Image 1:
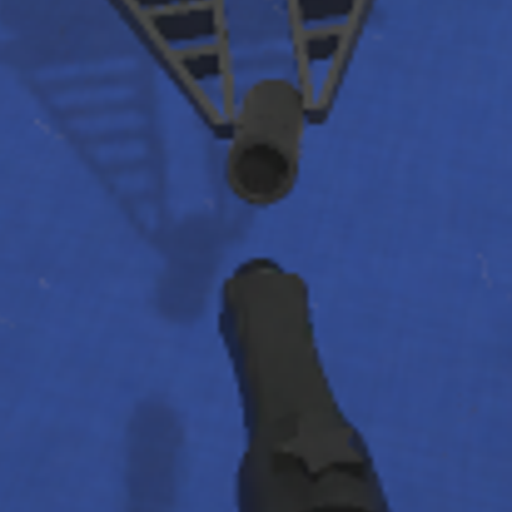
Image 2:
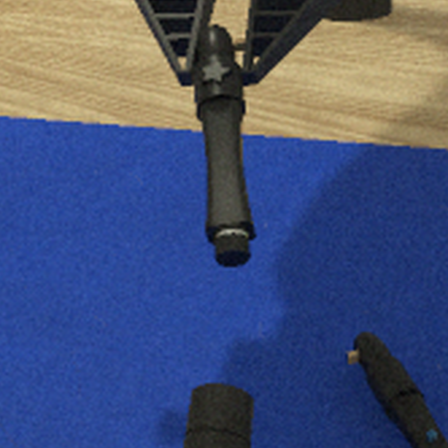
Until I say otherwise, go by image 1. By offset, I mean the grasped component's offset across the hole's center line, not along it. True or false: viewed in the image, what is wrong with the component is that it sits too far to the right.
True

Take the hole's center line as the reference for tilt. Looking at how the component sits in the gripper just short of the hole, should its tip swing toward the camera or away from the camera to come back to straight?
Its tip should swing 4° toward the camera.

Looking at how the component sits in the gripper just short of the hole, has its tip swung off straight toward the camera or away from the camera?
Its tip has swung 4° away from the camera.

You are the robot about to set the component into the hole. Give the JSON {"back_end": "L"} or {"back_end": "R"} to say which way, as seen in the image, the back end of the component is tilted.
{"back_end": "R"}

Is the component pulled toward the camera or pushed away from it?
pushed

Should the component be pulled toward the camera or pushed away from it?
pulled
